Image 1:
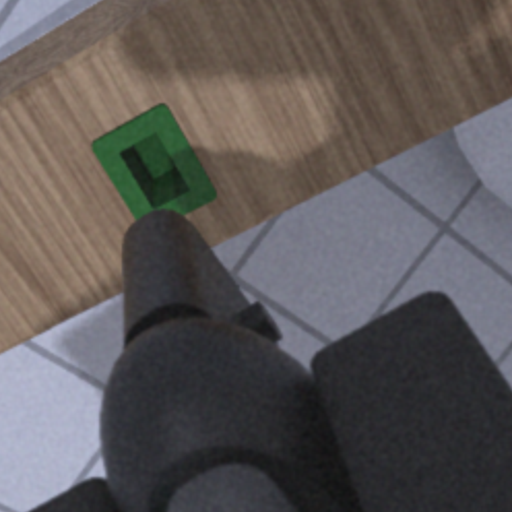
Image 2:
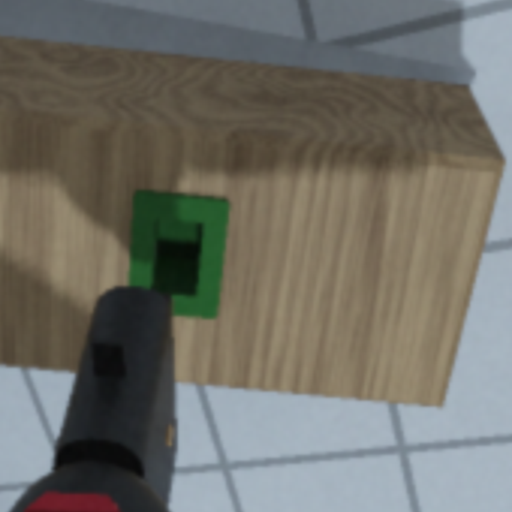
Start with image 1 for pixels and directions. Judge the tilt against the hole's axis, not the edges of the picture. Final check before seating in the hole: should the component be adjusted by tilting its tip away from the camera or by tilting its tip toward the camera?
It should be adjusted by tilting its tip 5.9° toward the camera.

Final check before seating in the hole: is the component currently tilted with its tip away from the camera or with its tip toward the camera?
It is tilted with its tip 5.9° away from the camera.

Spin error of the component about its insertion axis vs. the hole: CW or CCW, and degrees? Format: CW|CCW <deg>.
CCW 6.0

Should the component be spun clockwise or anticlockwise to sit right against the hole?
clockwise

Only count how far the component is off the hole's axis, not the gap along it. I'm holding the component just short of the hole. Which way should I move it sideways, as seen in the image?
Left.

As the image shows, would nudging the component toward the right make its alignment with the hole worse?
Yes

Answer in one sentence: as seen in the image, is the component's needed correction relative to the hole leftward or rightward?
Its needed correction is leftward.

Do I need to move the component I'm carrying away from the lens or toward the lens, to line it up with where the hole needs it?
I need to move it toward the lens.

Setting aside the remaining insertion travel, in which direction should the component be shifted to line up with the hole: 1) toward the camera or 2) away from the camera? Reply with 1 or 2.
1
